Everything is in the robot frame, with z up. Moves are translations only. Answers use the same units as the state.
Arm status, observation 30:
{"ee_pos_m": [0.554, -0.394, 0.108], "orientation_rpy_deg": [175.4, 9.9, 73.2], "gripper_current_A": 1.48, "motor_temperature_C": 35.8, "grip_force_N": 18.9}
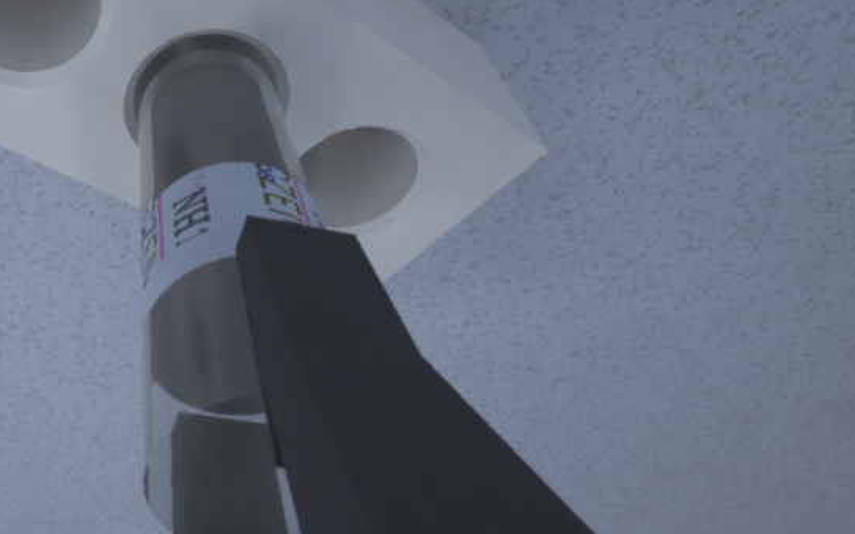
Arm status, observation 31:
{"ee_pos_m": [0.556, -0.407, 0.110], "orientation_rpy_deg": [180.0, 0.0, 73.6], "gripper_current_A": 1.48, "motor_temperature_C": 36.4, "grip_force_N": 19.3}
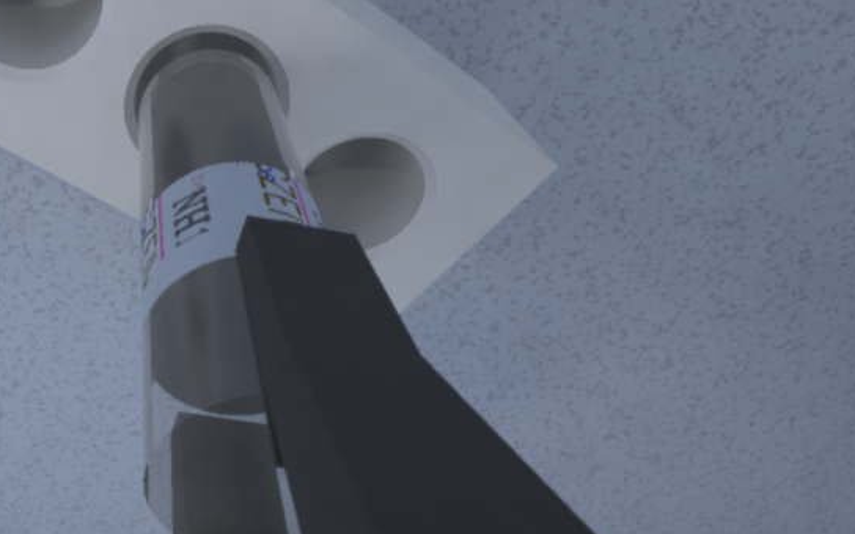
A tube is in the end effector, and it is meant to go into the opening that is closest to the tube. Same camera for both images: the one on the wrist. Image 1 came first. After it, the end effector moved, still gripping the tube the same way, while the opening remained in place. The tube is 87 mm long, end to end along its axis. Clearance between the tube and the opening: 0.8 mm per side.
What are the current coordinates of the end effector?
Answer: [0.556, -0.407, 0.110]

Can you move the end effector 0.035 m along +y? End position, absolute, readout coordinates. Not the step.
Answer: [0.556, -0.372, 0.110]

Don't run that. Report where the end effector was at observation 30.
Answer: [0.554, -0.394, 0.108]
